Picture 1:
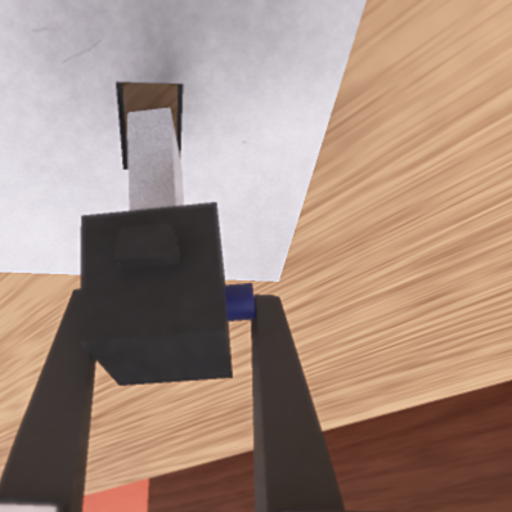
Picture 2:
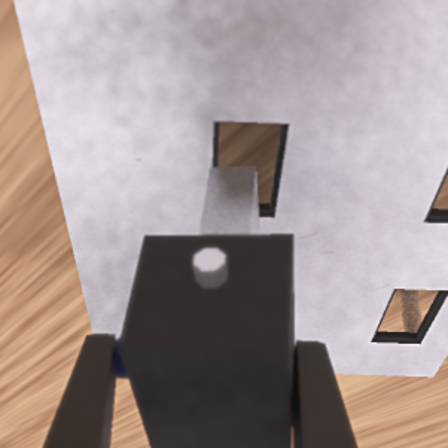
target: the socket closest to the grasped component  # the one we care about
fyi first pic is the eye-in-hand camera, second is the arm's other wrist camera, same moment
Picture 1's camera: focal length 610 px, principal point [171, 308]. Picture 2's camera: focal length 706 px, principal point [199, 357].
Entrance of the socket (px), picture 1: [150, 130]
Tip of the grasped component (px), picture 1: [156, 140]
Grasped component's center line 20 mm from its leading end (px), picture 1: [160, 234]
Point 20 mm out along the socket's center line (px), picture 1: [145, 210]
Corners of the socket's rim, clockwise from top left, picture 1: [121, 86], [177, 87], [175, 168], [127, 166]
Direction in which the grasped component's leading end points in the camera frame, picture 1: [-0.04, -0.94, 0.35]
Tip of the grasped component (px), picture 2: [237, 208]
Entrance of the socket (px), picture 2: [246, 173]
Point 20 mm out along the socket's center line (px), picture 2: [246, 265]
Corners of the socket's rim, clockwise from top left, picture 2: [219, 125], [282, 128], [270, 214], [215, 212]
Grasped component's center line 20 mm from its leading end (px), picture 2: [227, 290]
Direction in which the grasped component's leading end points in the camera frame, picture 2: [0.11, -0.78, 0.61]
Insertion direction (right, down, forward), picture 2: [0.03, -0.87, 0.49]
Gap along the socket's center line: 5.5 mm
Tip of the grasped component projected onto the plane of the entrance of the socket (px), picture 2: [237, 184]
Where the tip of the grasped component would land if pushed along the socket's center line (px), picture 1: [157, 119]
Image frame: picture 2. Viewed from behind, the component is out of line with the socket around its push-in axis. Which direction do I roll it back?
Clockwise
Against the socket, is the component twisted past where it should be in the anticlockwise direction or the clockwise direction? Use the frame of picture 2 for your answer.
anticlockwise
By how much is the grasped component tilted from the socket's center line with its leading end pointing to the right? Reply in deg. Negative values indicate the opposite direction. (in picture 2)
4
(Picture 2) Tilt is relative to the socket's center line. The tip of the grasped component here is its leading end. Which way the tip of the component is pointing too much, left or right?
It points too much to the right.
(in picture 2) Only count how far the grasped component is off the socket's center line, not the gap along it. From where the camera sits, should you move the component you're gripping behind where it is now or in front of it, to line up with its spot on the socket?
In front
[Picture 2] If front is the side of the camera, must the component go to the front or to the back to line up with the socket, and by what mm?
To the front, 2.9 mm.
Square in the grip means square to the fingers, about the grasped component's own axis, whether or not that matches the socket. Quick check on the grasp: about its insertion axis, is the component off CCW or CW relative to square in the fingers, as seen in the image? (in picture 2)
CCW
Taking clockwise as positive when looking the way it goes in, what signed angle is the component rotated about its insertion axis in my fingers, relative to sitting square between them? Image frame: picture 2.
-7°
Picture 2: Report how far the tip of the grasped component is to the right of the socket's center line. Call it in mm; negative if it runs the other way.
-1.6
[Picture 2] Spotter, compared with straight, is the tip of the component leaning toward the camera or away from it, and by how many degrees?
Away from the camera, 9°
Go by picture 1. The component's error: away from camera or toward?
Toward the camera.
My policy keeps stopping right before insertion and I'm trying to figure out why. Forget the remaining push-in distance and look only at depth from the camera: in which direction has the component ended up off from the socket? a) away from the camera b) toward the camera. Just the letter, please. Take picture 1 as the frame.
b
